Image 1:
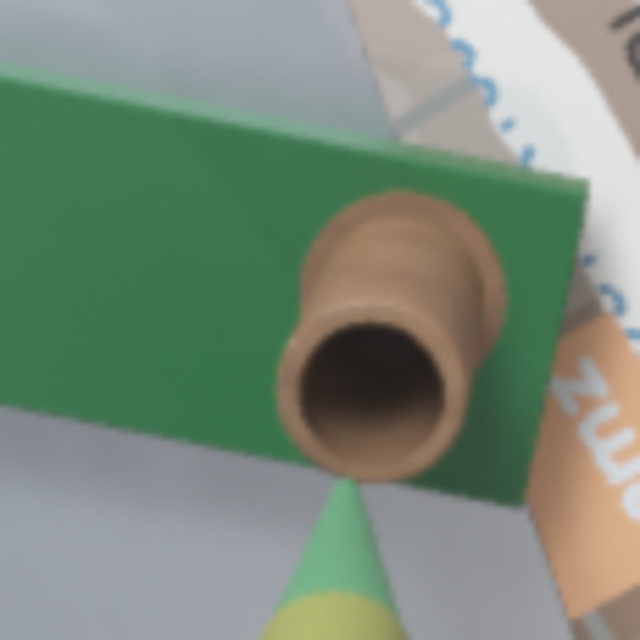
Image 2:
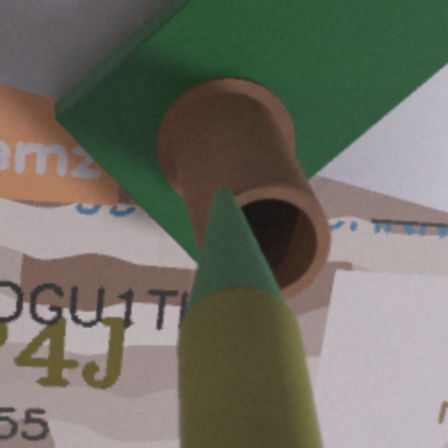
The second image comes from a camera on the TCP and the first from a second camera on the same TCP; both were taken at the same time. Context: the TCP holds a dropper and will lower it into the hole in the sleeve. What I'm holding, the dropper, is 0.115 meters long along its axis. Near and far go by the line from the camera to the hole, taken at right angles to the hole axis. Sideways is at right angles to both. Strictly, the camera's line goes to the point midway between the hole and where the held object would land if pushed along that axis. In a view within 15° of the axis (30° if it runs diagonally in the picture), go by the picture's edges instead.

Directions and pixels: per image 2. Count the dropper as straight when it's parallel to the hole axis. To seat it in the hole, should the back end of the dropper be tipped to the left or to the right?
right
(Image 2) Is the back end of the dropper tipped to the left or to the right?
left
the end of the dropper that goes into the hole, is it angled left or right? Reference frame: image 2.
right
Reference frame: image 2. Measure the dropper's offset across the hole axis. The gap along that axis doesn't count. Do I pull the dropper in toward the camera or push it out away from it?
Push it out away from the camera, 8.5 mm.
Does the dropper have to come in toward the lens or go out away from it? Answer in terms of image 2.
out
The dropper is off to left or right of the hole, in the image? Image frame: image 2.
Left
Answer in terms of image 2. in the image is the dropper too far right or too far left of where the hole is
too far left
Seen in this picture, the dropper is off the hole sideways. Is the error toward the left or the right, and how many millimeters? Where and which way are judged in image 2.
Toward the left, 2.7 mm
